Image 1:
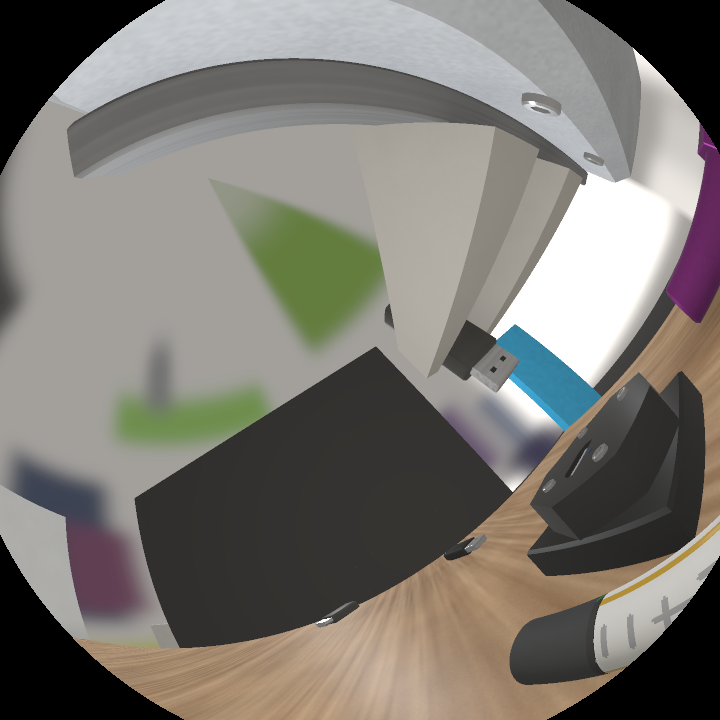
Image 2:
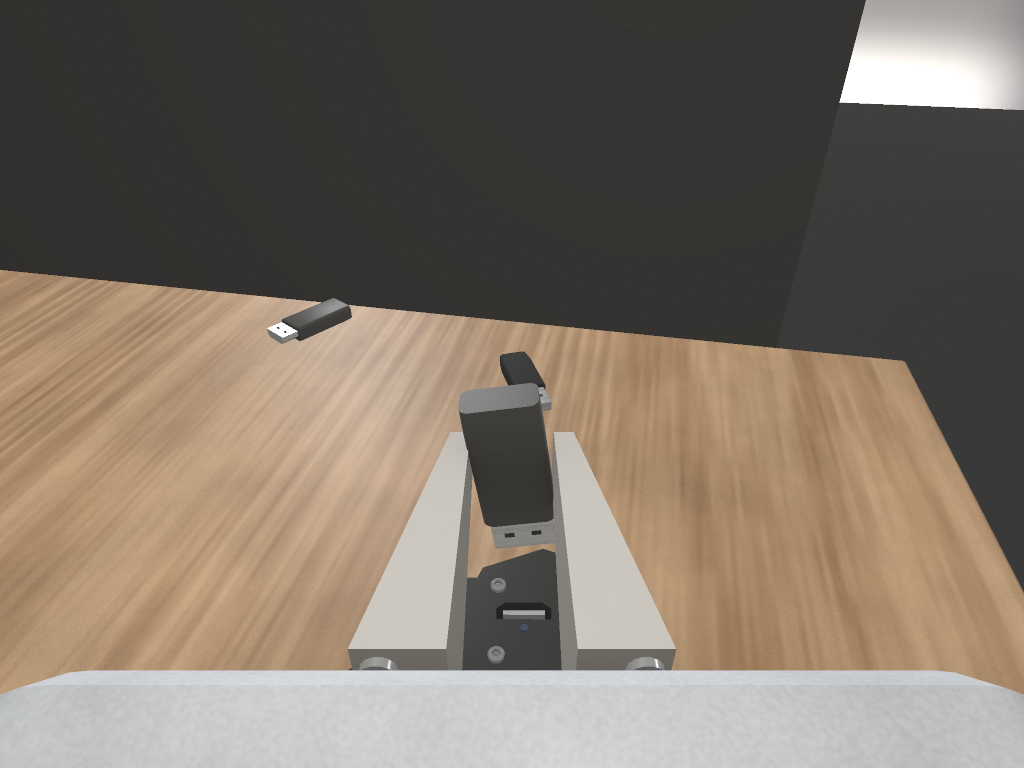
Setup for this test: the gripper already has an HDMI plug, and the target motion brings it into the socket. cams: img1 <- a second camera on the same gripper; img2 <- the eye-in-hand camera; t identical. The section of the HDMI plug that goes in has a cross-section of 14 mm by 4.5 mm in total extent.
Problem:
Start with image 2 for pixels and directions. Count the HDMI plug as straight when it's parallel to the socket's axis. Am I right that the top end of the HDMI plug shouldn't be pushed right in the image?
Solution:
No
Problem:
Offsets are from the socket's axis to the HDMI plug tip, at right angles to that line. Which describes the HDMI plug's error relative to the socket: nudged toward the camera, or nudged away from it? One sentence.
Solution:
It's nudged toward the camera.
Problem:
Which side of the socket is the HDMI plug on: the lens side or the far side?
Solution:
the lens side
